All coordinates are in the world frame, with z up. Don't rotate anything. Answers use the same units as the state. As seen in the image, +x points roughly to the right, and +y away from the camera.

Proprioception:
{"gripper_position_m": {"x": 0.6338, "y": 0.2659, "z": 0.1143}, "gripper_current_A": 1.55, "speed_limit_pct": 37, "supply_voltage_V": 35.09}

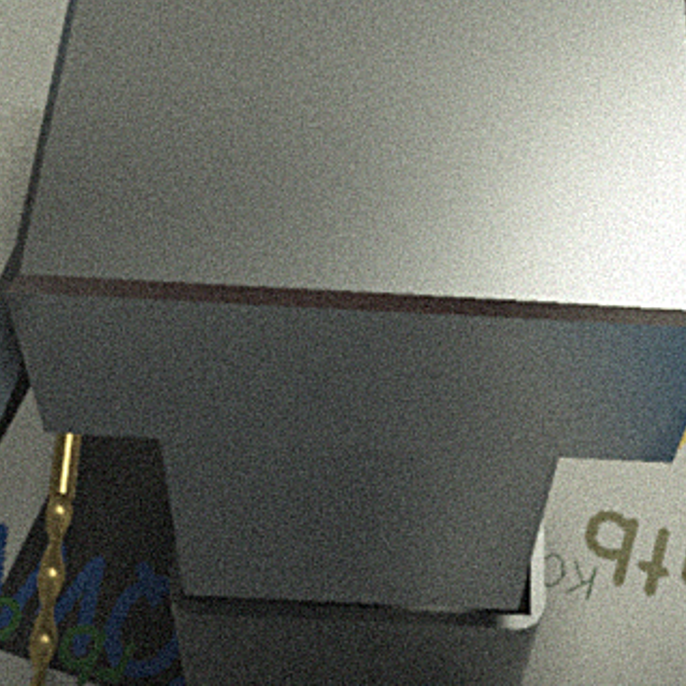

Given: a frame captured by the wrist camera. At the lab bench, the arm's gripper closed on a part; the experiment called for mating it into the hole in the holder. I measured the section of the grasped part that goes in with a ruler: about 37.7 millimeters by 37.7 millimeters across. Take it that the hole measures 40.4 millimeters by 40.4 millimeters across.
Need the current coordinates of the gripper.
{"x": 0.6338, "y": 0.2659, "z": 0.1143}
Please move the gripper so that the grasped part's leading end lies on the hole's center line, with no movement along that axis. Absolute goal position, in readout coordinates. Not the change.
{"x": 0.6346, "y": 0.2680, "z": 0.1143}
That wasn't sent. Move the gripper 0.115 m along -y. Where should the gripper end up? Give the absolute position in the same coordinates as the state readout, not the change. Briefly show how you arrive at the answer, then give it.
Now at {"x": 0.6338, "y": 0.2659, "z": 0.1143}
Move by {"x": 0.0000, "y": -0.1150, "z": 0.0000}
x: 0.6338 + 0.0000 = 0.6338
y: 0.2659 - 0.1150 = 0.1509
z: 0.1143 + 0.0000 = 0.1143
Answer: {"x": 0.6338, "y": 0.1509, "z": 0.1143}
